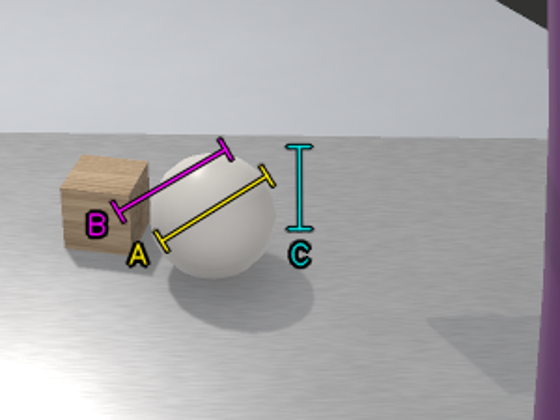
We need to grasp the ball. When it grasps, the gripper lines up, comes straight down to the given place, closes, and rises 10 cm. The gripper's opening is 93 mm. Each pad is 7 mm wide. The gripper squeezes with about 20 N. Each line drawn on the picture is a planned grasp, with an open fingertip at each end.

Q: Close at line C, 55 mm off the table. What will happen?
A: The fingers miss it, and close on air.
